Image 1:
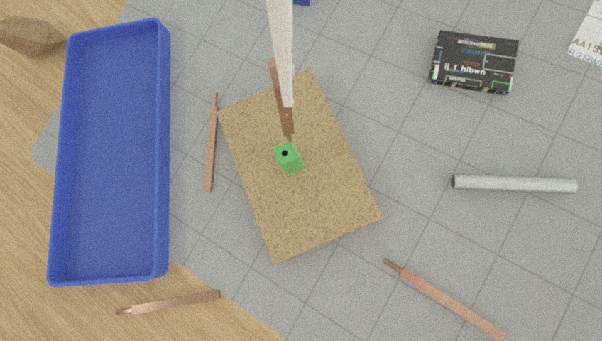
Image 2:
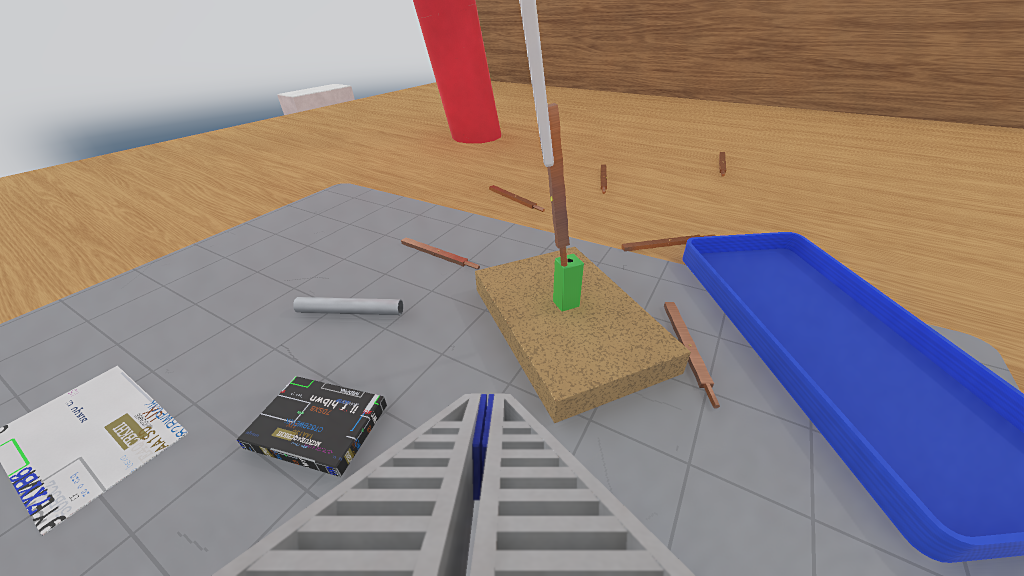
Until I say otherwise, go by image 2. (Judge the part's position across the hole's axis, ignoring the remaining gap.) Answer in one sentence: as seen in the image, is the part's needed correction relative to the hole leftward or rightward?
Its needed correction is rightward.
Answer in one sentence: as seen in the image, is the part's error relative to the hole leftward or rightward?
Its error is leftward.
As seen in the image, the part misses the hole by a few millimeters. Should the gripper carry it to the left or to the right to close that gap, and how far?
To the right, 2.5 mm
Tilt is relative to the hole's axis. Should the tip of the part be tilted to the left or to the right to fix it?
The tip should be tilted to the left.
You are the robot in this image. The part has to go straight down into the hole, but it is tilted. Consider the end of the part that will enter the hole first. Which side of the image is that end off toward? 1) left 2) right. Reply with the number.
2
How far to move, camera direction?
7.8 mm away from the camera.
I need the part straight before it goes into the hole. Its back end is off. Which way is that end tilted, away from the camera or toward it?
Toward the camera.
